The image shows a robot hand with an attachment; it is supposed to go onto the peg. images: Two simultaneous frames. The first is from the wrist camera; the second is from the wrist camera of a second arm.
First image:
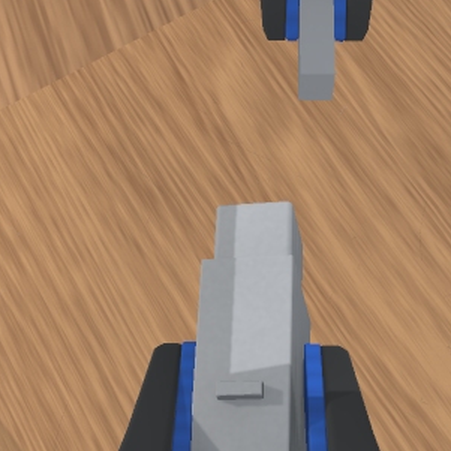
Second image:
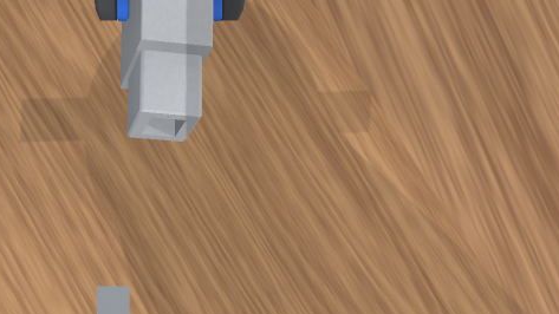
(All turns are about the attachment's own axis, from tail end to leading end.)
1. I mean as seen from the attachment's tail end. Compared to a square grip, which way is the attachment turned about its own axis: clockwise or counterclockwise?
counterclockwise
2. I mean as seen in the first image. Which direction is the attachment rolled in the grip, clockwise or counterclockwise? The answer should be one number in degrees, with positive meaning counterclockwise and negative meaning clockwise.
10
